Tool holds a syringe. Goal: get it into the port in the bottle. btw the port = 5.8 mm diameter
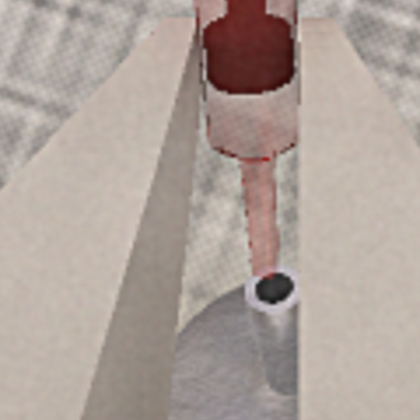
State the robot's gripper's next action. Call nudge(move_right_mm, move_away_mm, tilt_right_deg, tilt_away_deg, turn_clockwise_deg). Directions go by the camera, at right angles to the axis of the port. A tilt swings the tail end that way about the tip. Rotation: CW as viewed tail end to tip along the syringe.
nudge(0.7, 3.8, -7, -11, 0)
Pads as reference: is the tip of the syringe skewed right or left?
Right
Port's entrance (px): (274, 288)
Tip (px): (265, 270)
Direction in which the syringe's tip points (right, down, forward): [0.05, 0.89, 0.45]
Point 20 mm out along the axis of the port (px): (253, 192)
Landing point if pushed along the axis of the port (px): (274, 309)
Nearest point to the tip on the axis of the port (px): (265, 249)
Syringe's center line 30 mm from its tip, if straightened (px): (230, 110)
